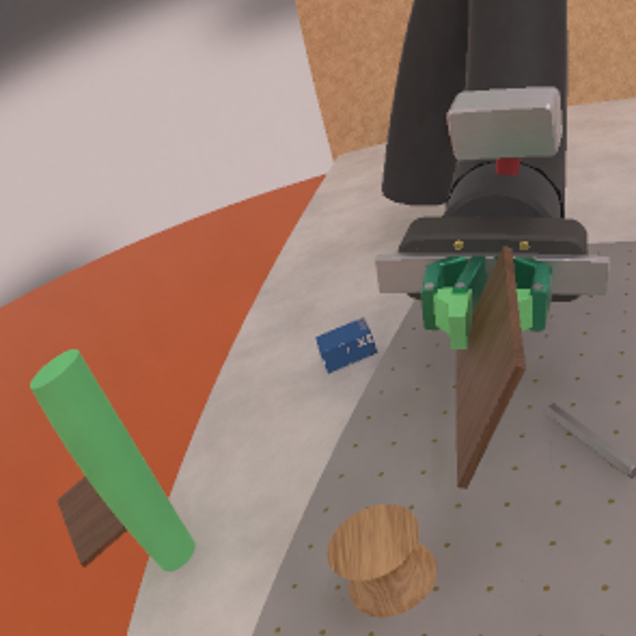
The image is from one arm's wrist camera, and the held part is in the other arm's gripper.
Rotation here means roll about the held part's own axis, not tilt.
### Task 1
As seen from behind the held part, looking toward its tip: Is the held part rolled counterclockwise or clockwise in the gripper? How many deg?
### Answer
Counterclockwise, 23°
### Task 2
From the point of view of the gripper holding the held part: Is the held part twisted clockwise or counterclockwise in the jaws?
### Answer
Counterclockwise
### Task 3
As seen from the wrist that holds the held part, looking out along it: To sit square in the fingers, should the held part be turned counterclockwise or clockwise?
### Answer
Clockwise
